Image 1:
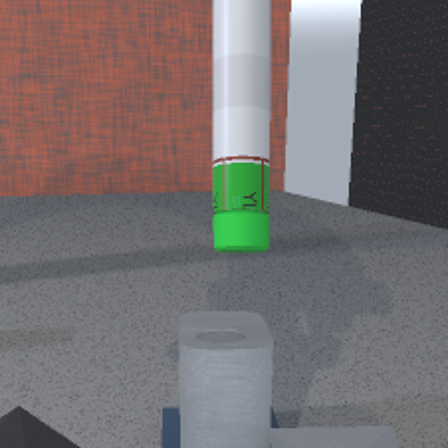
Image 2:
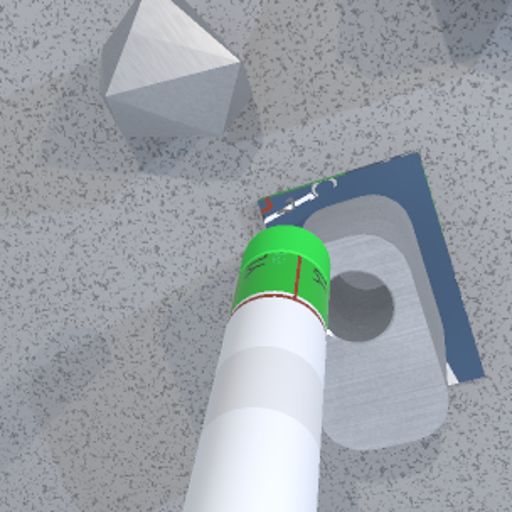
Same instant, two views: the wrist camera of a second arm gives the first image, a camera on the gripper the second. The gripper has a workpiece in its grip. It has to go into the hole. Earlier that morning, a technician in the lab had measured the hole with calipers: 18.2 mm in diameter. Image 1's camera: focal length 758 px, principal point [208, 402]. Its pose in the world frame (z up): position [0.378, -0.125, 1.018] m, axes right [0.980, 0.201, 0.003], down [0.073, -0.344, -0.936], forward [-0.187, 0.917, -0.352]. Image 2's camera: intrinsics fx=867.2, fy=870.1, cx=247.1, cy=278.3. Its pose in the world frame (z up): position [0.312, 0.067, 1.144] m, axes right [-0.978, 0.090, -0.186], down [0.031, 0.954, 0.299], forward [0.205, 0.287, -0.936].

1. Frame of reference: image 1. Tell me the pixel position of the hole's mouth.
[221, 335]

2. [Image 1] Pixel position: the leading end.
[241, 251]

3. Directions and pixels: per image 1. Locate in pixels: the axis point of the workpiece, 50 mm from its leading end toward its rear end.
[241, 86]

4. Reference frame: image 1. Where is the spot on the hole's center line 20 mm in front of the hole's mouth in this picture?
[221, 280]

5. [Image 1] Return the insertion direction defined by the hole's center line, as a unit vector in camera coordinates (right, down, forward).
[0.00, 0.94, 0.35]

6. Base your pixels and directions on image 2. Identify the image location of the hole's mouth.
[355, 308]

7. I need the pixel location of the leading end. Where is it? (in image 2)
[286, 262]

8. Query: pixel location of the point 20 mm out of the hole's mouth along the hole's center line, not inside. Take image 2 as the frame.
[349, 338]

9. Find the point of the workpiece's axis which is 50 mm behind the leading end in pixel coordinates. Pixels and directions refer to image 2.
[263, 424]

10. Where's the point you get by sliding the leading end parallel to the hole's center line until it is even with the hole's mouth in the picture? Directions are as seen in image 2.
[307, 221]

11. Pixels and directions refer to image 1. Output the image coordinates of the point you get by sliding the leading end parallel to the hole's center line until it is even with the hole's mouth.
[239, 354]

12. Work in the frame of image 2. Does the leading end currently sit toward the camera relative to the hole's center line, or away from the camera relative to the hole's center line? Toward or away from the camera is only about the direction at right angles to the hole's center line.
toward

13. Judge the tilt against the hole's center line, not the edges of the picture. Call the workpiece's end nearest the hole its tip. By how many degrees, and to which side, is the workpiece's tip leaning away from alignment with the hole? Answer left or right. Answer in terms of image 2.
7 degrees, left

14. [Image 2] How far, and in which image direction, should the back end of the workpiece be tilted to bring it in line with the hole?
7° to the left

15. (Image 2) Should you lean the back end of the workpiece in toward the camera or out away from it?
toward

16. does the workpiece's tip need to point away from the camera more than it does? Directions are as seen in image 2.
yes
